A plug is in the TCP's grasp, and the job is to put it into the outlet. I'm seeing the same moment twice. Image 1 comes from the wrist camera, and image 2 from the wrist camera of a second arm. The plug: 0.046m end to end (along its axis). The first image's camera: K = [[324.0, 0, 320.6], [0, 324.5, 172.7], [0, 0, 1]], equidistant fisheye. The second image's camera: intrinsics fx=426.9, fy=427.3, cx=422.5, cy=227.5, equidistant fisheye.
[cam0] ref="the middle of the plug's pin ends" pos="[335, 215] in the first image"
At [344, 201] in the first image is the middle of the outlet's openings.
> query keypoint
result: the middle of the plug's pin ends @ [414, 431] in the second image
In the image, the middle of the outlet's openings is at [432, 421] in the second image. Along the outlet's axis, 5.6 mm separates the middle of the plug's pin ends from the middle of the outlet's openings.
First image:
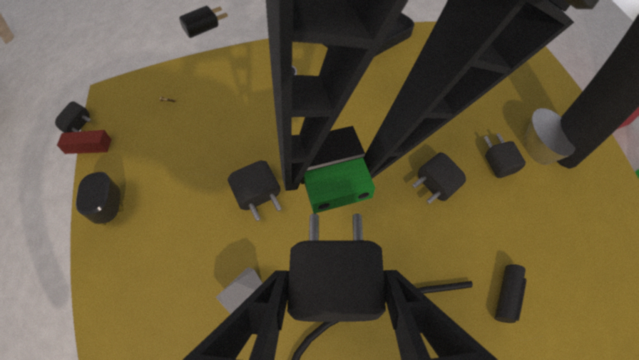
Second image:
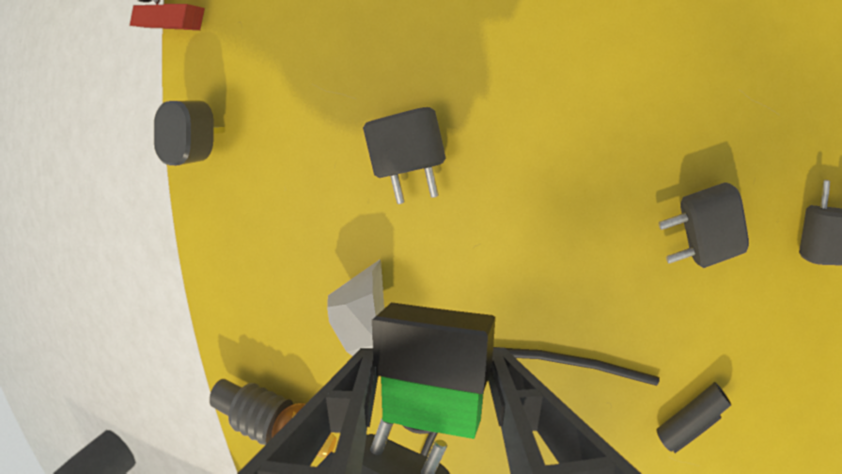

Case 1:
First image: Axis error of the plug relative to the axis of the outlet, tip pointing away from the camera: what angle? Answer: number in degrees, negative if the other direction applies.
7
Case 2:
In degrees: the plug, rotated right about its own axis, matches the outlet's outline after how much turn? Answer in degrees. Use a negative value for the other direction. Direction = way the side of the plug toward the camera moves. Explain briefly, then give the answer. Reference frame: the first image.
Across its tip, its midline runs from [309, 215] to [361, 215]
Matched to the outlet, that would run from [309, 215] to [361, 215]
So it's rolled about 0°
=> 0
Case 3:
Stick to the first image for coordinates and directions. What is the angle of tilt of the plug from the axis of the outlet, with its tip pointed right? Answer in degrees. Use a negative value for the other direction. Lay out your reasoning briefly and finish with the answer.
Tip at [335, 215]
30 mm back along its center line: [336, 280]
If it were straight, that would be at [356, 278]
The difference has a component of 19.8 px left
At about 2.45 px/mm, that's 19.8 / 2.45 = 8.1 mm
Its rear end leans asin(8.1 / 30) = 16° that way, so its tip points right
=> 16
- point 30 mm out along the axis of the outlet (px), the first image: [365, 262]
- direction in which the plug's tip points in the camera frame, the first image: [0.01, -0.82, 0.57]
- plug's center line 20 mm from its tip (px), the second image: [397, 470]
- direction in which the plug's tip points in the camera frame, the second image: [0.30, -0.93, -0.22]
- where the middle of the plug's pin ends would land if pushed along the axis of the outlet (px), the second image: [414, 417]
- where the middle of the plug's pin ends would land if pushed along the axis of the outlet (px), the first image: [332, 204]
